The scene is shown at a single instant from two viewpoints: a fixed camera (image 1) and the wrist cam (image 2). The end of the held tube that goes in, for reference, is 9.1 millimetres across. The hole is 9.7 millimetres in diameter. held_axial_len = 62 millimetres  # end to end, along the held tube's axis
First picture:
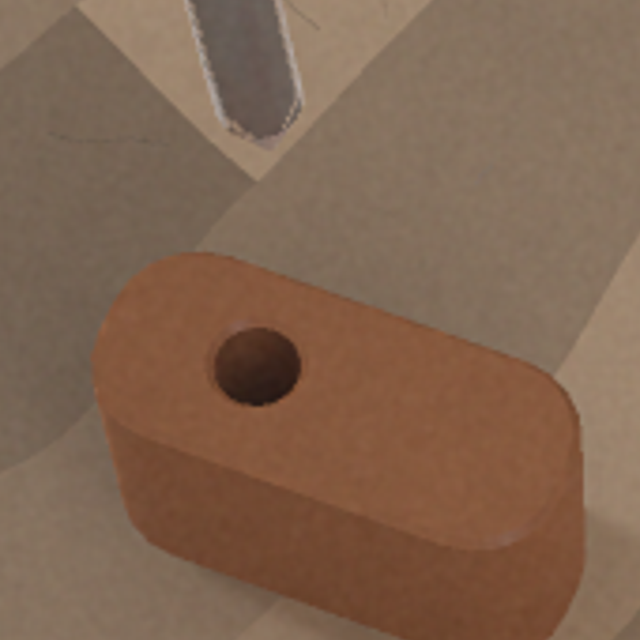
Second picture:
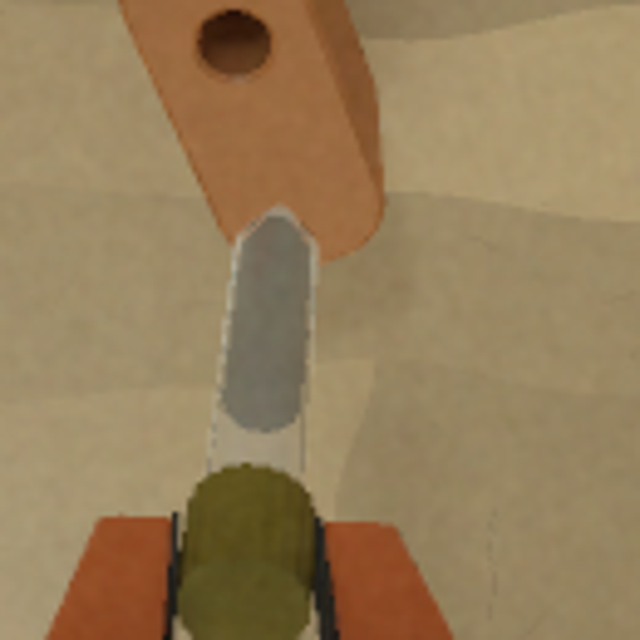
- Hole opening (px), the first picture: (256, 363)
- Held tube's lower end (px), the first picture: (269, 140)
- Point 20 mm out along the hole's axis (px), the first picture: (240, 273)
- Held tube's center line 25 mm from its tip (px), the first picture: (235, 8)
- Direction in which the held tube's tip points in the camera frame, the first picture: [0.05, 0.33, 0.94]
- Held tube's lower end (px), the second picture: (279, 213)
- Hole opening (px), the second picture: (234, 46)
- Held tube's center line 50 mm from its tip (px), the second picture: (252, 508)
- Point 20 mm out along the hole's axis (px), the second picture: (229, 122)
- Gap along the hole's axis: 40 mm
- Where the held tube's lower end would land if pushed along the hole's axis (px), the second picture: (282, 49)
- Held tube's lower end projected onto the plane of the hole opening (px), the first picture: (298, 327)
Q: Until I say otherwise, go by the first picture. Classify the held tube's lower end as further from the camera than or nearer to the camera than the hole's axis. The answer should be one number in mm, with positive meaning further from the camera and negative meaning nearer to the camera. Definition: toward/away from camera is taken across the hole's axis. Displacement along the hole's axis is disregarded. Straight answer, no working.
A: +4
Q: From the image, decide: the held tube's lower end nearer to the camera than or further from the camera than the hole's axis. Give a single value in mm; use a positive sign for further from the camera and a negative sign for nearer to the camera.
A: +4
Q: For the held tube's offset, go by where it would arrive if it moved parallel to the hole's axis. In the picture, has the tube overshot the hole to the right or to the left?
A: It has overshot to the right.
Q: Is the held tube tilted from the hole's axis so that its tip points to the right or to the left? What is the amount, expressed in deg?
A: Right, 3 deg
